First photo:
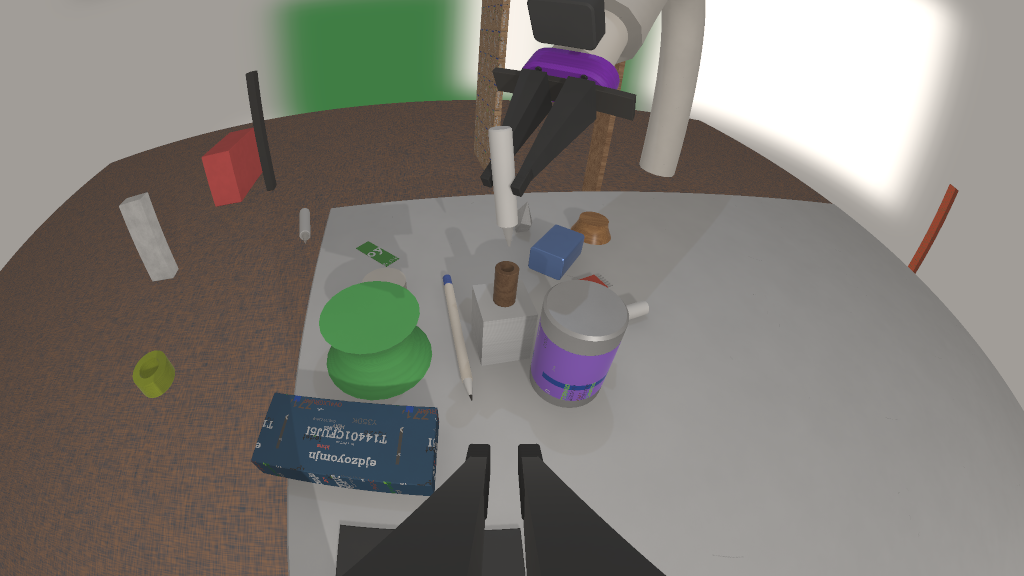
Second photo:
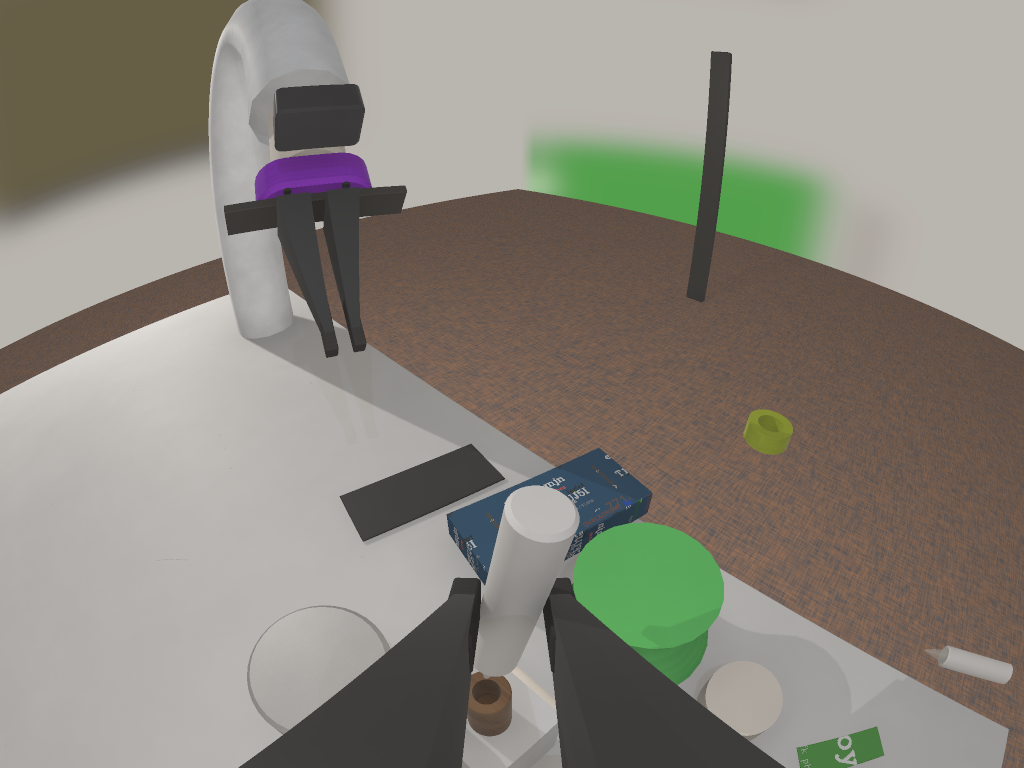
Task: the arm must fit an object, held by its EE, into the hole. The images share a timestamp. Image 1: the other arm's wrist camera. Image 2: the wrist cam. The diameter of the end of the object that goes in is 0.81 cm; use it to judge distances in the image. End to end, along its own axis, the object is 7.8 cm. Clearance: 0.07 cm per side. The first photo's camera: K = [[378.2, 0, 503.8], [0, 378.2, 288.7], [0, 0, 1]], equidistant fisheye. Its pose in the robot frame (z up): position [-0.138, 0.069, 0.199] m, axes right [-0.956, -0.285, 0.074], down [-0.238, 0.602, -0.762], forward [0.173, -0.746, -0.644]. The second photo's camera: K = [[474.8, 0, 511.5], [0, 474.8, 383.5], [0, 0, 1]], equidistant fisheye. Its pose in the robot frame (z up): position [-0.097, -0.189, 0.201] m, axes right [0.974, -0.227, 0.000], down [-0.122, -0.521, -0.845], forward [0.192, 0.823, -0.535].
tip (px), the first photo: (509, 246)
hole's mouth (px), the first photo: (507, 267)
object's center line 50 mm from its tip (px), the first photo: (503, 172)
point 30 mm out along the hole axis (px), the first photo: (511, 229)
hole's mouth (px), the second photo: (486, 691)
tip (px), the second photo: (486, 676)
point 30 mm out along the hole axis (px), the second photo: (481, 655)
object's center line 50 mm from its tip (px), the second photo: (516, 592)
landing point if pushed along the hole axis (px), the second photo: (488, 694)
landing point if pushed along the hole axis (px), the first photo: (507, 266)
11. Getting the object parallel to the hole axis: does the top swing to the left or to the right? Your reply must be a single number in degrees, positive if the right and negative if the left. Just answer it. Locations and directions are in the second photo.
-10
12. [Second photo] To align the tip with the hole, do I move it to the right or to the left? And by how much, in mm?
left, 0.6 mm
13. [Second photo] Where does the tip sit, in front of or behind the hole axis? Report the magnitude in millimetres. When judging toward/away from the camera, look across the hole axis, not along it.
in front, 1.1 mm
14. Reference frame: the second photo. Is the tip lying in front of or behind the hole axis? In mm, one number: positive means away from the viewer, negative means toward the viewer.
-1.1
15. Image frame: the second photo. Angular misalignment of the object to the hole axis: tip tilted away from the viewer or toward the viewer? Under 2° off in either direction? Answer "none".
none
